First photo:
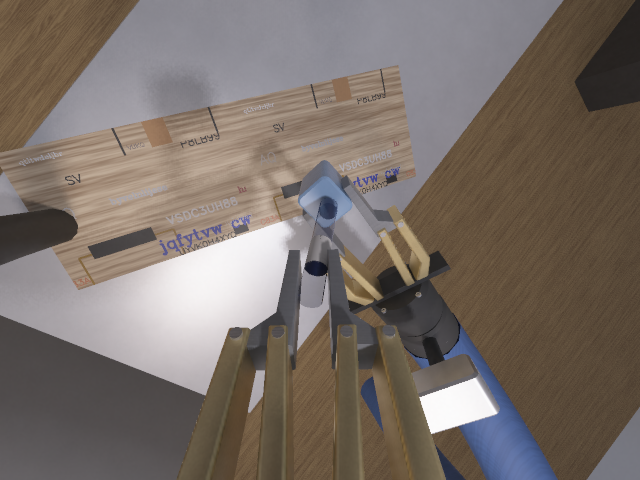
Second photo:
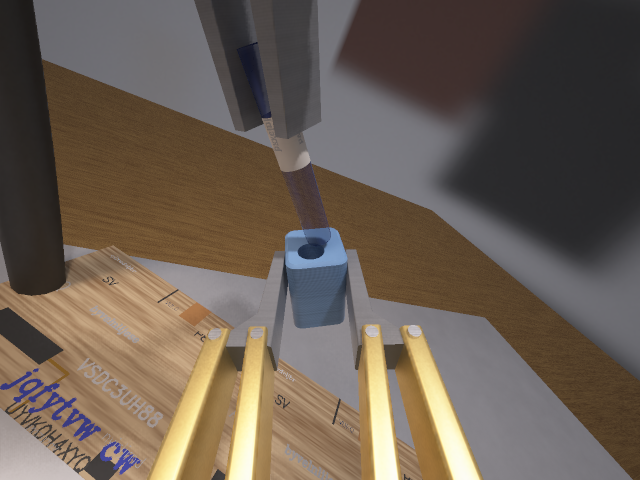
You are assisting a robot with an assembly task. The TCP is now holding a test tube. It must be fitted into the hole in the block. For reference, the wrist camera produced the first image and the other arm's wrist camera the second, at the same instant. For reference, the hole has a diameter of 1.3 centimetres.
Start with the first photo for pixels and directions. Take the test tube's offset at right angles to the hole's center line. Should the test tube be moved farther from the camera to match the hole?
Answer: Yes
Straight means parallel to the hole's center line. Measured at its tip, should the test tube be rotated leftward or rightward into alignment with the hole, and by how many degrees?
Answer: Leftward, 8°
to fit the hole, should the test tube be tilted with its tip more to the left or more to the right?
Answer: left
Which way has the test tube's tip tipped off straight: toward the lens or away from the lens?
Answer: Toward the lens, by 11°.
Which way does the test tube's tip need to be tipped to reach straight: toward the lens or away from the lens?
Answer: Away from the lens, by 11°.
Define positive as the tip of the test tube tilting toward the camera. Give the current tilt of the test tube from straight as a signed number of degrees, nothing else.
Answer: 11
